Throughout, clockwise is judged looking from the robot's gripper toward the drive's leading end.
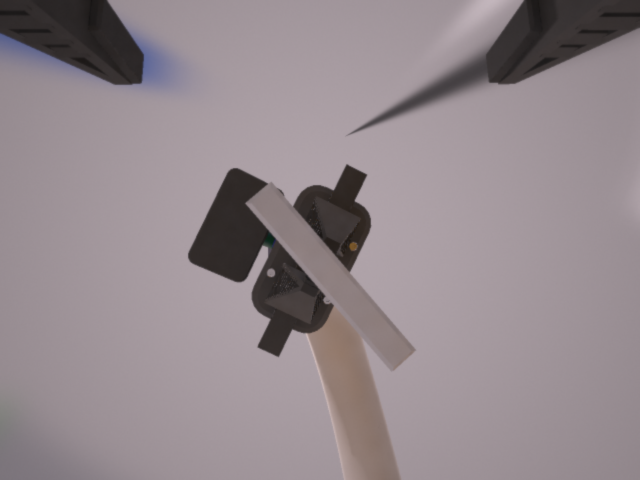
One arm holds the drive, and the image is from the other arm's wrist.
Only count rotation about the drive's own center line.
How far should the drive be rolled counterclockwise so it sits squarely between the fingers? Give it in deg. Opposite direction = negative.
-23
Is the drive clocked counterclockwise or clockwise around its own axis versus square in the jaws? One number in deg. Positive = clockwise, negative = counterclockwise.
-23
